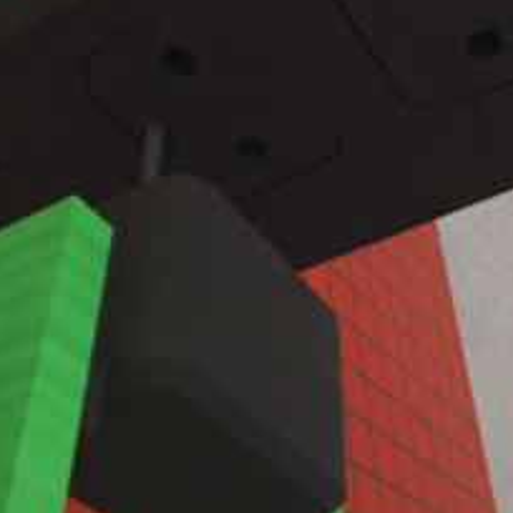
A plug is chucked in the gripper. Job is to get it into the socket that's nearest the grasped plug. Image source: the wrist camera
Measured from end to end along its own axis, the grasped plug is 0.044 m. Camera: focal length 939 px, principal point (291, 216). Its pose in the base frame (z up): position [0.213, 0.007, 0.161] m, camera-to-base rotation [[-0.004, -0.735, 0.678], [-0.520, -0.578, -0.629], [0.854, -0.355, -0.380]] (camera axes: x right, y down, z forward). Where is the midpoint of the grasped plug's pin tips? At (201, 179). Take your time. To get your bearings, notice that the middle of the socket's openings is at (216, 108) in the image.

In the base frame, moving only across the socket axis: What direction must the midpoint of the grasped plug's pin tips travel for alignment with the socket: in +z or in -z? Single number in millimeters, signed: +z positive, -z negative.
+1
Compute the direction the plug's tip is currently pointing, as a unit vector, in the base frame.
[1.00, -0.01, 0.00]
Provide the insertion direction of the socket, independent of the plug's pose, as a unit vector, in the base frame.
[1.00, -0.03, 0.00]
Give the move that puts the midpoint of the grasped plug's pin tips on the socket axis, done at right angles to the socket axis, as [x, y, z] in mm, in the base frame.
[0.0, -0.8, 0.6]
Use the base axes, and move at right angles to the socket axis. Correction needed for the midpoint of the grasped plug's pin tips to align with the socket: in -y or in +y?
-y
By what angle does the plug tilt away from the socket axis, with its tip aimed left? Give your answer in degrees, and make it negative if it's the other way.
+1
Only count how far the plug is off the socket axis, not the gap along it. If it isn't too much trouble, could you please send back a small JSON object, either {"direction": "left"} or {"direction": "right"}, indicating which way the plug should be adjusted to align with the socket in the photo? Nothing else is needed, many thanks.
{"direction": "right"}
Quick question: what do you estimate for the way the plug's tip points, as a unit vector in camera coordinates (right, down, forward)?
[0.00, -0.73, 0.68]
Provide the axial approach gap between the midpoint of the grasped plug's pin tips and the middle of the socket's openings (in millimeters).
15
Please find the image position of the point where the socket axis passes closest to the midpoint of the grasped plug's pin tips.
(208, 181)
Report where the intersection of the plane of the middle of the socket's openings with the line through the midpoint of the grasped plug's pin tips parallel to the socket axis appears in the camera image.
(209, 107)
